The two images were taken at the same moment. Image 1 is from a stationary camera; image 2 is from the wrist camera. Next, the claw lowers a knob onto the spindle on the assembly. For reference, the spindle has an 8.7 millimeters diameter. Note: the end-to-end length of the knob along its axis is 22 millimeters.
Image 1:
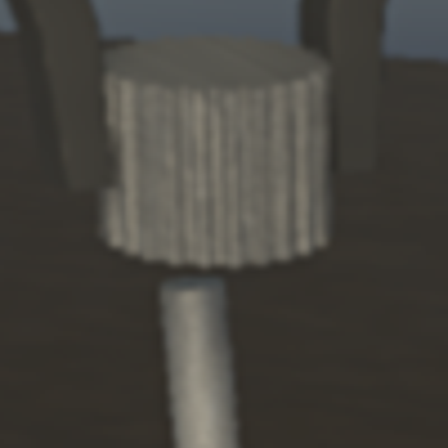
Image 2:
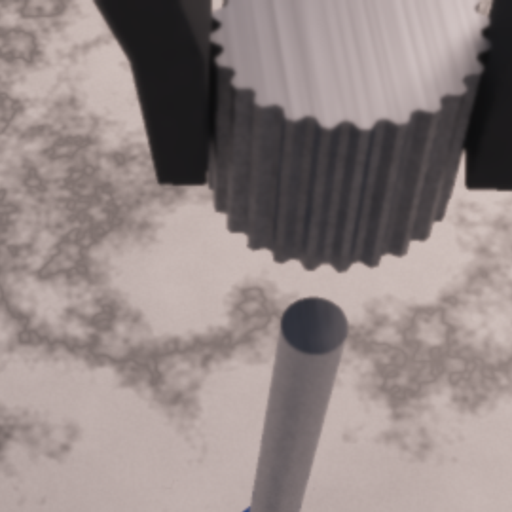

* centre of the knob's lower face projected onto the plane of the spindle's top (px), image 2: [320, 226]
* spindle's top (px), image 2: [314, 325]
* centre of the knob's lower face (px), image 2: [329, 179]
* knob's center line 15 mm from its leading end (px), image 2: [342, 79]

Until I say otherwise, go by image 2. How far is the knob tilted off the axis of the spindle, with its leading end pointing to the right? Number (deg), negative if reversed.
+2.6
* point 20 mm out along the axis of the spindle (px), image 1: [177, 131]
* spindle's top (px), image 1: [192, 283]
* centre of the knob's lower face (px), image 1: [216, 232]

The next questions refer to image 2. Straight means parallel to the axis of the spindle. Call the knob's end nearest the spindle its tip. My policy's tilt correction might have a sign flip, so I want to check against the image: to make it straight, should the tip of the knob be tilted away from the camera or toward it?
The tip should be tilted away from the camera.

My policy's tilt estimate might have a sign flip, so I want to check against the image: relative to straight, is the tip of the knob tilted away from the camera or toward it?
The tip is tilted toward the camera.
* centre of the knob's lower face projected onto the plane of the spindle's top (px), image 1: [223, 304]

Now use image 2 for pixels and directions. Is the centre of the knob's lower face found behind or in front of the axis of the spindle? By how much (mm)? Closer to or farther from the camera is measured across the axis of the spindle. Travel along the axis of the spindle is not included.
15.3 mm behind

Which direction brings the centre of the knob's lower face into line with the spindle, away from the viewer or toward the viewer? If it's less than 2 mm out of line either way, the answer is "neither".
toward
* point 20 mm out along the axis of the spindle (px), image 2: [335, 226]

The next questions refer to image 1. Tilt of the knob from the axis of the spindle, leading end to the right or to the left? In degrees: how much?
3.4° left

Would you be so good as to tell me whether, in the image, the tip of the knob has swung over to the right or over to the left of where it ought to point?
It has swung 3.4° over to the left.
